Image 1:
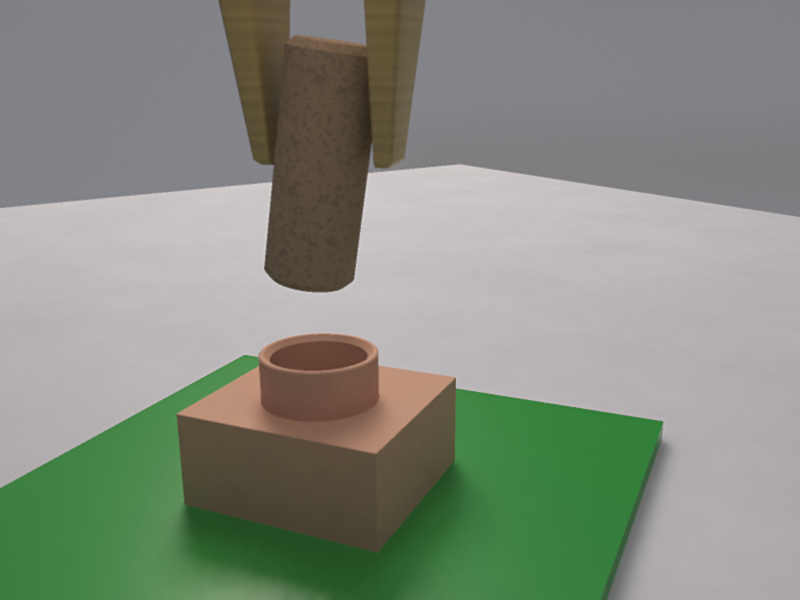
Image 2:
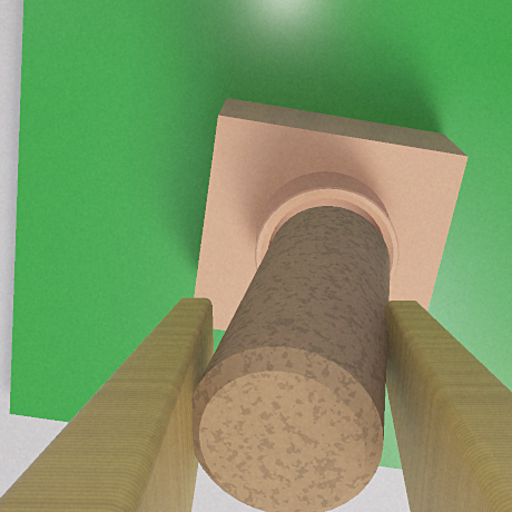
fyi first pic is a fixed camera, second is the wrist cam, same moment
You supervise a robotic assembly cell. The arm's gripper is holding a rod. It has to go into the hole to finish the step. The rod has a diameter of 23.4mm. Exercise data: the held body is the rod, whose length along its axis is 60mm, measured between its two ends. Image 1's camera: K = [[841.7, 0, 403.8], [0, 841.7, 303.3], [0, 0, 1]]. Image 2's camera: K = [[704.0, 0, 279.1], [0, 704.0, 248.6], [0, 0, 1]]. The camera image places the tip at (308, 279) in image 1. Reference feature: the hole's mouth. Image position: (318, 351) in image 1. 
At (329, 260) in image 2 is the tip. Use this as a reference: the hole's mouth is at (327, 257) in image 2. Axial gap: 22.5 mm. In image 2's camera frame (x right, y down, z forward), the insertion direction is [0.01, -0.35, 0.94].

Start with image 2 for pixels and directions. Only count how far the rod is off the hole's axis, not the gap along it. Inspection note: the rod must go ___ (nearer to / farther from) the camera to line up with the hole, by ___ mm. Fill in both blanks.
Farther from, 8.0 mm
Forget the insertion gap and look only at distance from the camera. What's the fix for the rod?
Move it away from the camera.
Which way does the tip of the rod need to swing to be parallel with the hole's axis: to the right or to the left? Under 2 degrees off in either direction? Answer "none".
left
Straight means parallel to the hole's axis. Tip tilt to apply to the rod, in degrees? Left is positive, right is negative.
+9°
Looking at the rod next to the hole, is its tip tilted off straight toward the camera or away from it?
Its tip is tilted off away from the camera.
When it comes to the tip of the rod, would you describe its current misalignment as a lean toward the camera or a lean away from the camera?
Away
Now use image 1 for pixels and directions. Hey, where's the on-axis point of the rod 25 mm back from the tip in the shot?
(319, 185)
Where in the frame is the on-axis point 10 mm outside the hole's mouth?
(317, 316)
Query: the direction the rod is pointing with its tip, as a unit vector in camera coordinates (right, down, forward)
[-0.14, 0.94, 0.32]
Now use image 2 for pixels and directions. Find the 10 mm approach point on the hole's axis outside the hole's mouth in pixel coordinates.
(329, 273)
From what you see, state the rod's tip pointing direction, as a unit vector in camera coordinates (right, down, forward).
[0.16, -0.34, 0.93]
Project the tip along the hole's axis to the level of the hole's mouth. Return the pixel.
(323, 224)
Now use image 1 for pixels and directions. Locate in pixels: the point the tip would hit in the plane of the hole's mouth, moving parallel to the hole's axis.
(311, 361)
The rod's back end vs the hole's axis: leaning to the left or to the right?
right
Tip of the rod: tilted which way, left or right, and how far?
8° to the left
